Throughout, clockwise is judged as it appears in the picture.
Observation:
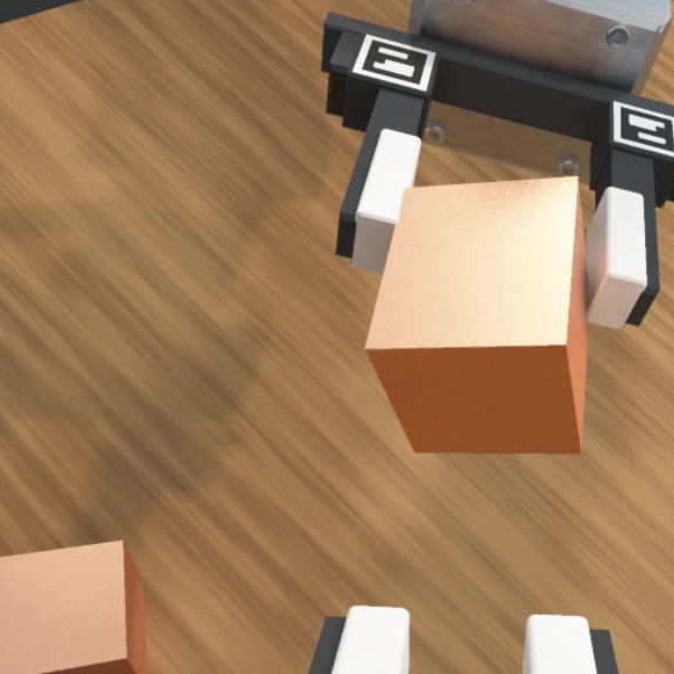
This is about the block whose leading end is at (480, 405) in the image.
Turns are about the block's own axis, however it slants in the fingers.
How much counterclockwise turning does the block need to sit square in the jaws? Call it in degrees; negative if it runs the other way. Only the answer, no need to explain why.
-23

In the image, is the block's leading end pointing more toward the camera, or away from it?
Toward
